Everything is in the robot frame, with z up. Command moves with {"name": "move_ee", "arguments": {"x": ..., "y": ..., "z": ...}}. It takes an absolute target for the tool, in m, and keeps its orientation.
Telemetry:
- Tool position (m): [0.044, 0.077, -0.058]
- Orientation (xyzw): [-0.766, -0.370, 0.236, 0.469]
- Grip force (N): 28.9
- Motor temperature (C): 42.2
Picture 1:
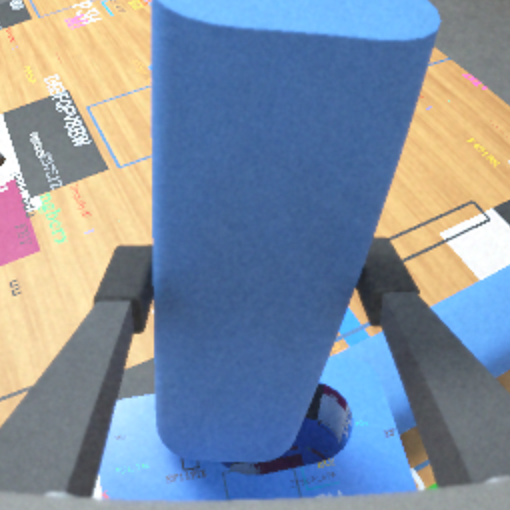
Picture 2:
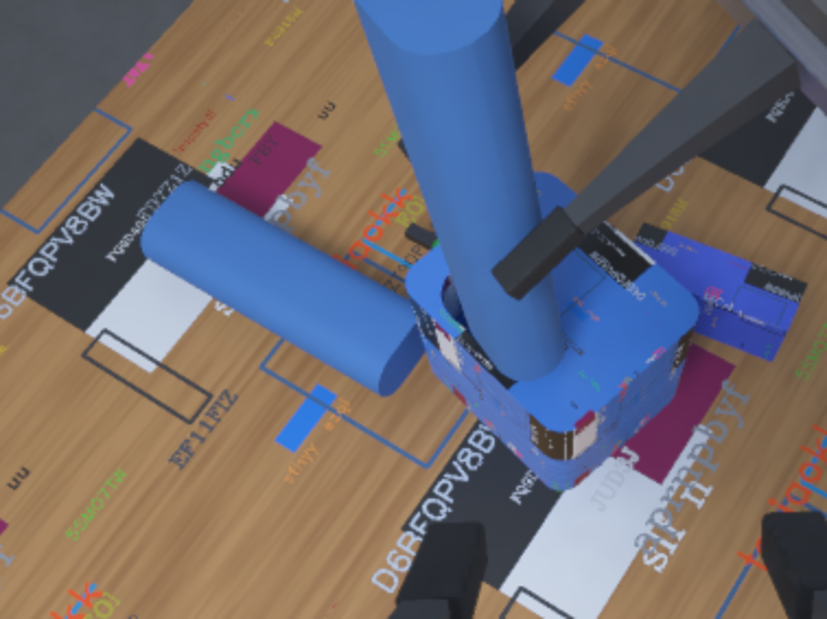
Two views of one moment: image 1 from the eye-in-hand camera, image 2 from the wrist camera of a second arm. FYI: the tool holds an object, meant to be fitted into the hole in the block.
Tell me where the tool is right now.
[0.044, 0.077, -0.058]
